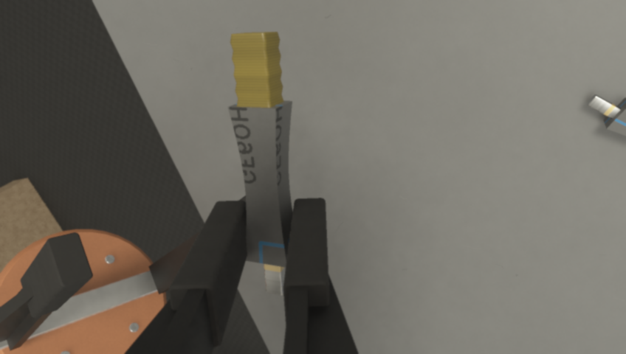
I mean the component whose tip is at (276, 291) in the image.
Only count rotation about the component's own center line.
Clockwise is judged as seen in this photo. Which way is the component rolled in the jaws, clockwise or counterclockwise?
Clockwise

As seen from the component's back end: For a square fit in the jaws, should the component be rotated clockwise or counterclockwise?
Counterclockwise

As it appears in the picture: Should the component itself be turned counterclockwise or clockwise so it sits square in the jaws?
Counterclockwise

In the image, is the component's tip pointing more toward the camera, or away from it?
Away
